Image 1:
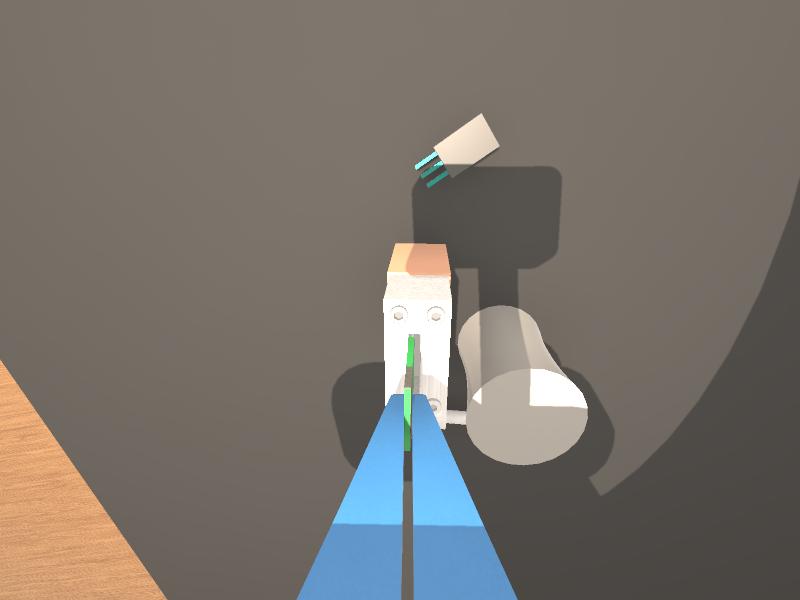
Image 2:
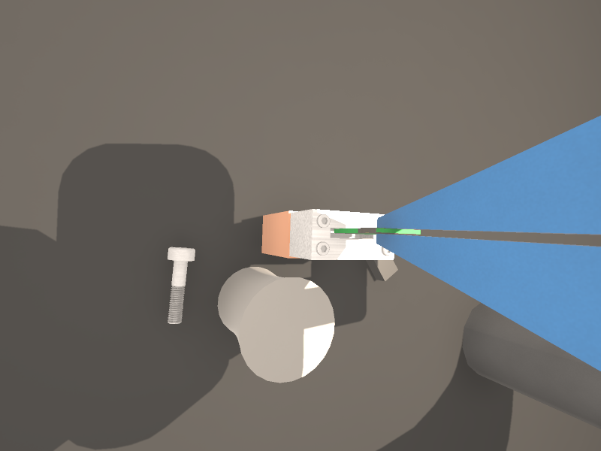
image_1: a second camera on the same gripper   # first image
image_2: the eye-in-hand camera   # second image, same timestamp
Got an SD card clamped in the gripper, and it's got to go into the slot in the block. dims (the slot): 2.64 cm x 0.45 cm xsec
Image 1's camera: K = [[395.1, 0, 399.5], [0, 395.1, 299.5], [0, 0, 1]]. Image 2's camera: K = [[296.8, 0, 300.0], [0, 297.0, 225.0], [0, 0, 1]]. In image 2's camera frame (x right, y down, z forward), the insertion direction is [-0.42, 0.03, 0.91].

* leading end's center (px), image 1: (411, 364)
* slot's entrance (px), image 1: (413, 365)
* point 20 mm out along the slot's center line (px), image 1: (412, 397)
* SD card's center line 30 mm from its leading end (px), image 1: (407, 416)
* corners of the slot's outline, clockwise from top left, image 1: (408, 334), (420, 334), (419, 394), (407, 394)
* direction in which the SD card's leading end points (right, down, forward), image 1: [0.06, -0.38, 0.92]
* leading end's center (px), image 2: (353, 231)
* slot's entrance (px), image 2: (353, 233)
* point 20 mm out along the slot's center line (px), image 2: (379, 233)
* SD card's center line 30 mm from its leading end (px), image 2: (395, 231)
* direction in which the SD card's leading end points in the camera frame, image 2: [-0.42, 0.03, 0.91]
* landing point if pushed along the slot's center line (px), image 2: (353, 231)
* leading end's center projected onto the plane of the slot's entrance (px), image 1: (411, 364)
